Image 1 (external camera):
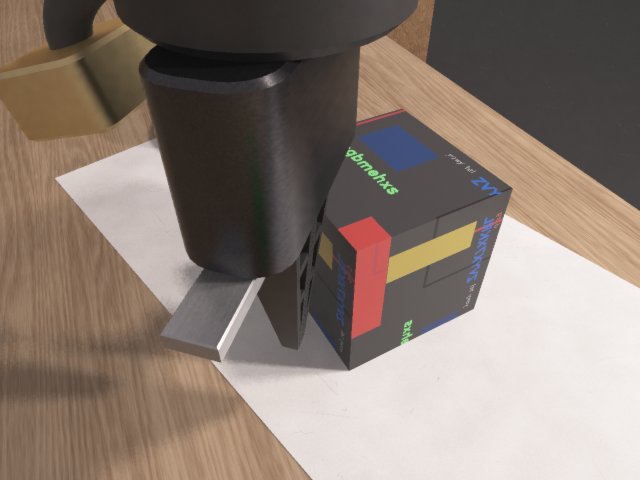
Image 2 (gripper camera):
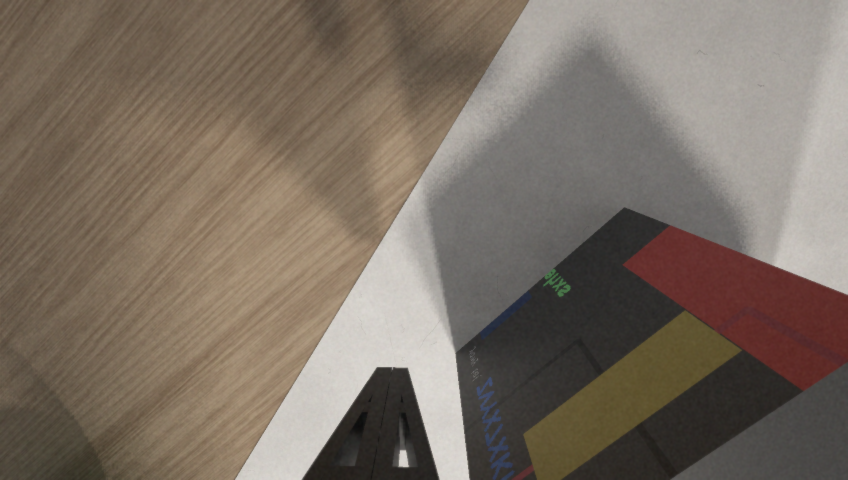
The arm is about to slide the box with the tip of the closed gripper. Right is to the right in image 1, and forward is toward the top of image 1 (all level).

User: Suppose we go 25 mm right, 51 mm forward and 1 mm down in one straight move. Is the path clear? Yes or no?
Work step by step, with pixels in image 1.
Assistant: Path of the gripper's tip: (293, 340) to (345, 258)
Height above the table: 47 mm to 46 mm
After 20 mm, a finger hits the box at (337, 228).
Answer: No
